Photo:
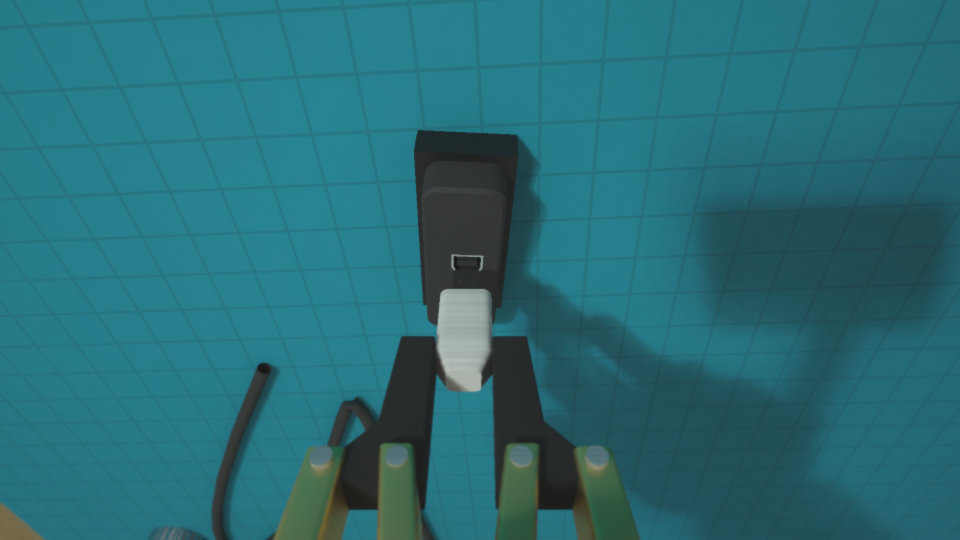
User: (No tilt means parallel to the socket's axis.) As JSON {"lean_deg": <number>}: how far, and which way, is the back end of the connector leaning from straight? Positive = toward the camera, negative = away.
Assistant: {"lean_deg": 10}
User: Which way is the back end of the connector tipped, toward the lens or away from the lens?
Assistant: Toward the lens
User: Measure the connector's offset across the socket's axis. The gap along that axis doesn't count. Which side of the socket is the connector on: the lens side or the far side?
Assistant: the lens side
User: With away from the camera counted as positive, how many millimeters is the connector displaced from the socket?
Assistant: -1.3 mm
